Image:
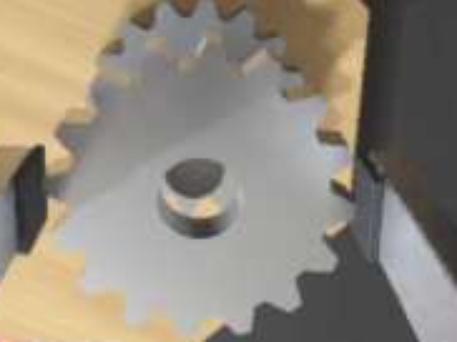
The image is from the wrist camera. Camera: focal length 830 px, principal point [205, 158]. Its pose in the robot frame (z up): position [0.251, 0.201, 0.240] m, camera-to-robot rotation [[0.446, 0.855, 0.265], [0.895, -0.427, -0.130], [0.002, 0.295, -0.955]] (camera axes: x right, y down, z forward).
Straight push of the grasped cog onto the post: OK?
Yes. It's lined up and straight, so guide it straight on.

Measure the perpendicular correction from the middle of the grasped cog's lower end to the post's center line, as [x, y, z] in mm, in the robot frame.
[-0.8, -1.0, 0.0]

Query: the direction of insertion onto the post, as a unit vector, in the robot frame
[0.00, 0.00, -1.00]

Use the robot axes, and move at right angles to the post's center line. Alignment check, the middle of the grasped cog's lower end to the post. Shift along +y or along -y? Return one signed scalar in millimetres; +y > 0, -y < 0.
-1.0

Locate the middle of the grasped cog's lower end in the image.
[199, 180]

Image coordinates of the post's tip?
[193, 169]

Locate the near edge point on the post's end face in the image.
[194, 140]

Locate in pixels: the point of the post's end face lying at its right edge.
[224, 170]

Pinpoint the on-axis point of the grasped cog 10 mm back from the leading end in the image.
[199, 196]

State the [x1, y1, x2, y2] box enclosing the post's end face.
[163, 140, 224, 198]

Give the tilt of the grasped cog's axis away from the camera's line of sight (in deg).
19

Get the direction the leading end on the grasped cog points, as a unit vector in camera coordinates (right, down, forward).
[0.00, -0.30, 0.96]

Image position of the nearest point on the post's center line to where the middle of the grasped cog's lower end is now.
[193, 178]

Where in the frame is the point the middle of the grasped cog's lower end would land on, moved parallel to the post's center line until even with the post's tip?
[199, 170]

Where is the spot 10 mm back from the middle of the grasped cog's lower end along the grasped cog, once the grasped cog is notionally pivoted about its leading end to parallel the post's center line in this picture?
[199, 196]
